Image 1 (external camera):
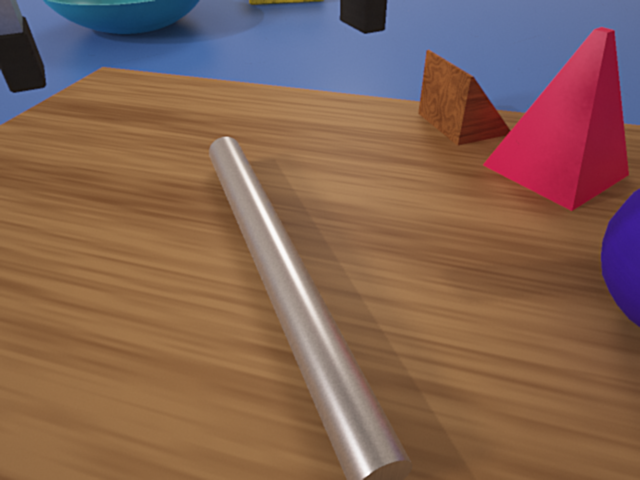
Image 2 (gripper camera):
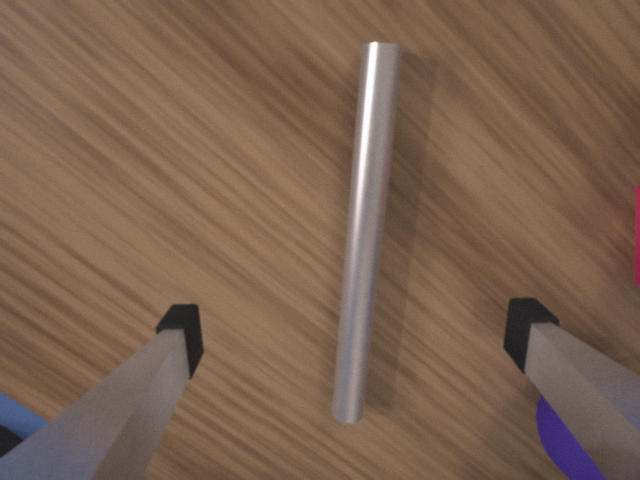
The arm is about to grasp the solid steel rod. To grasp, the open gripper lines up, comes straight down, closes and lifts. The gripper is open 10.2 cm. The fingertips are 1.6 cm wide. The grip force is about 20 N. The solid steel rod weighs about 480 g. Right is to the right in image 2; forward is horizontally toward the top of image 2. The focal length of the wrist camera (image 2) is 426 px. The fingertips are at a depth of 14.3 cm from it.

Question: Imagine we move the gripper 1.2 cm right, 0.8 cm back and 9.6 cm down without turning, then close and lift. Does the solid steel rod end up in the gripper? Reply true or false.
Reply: true
